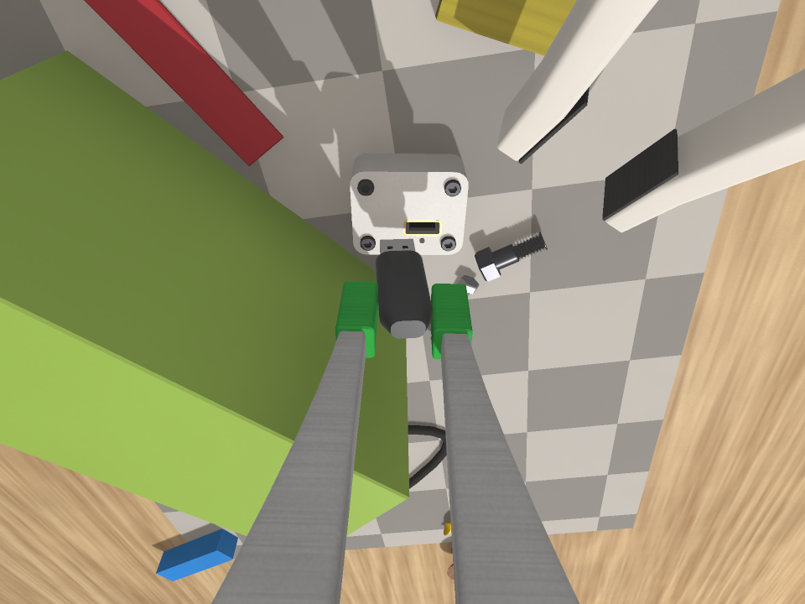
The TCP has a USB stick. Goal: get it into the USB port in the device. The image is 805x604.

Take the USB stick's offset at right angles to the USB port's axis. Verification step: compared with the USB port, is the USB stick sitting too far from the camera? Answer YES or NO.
YES

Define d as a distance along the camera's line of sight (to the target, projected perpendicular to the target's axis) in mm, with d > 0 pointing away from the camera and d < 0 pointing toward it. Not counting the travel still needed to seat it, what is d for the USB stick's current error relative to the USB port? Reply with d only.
2.0

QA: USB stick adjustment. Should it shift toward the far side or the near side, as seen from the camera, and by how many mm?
Near side, 2.0 mm

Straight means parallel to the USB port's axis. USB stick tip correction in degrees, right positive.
4

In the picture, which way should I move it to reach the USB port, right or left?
right

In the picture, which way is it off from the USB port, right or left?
left

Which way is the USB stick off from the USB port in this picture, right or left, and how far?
Left, 9.7 mm
